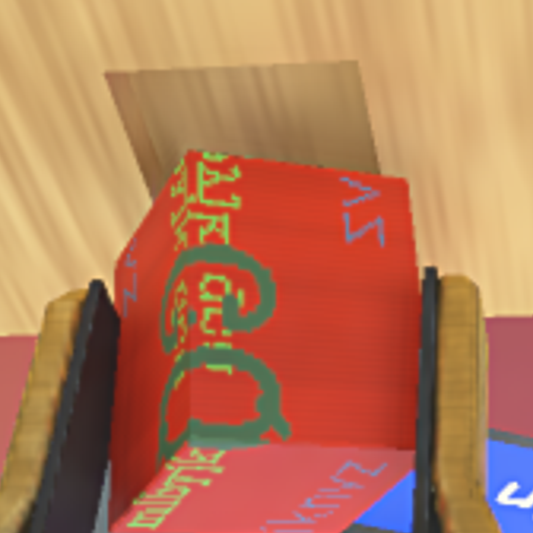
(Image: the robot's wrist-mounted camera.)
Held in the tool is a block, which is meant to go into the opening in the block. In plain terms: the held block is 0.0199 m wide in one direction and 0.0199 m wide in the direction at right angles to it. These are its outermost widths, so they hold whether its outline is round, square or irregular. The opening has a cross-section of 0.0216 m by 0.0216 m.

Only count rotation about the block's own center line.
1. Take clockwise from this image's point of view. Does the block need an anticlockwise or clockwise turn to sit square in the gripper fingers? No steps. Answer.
Anticlockwise

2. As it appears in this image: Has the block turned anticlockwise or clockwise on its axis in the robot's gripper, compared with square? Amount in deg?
Clockwise, 32 deg

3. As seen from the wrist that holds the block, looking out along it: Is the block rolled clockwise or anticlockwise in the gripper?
Clockwise
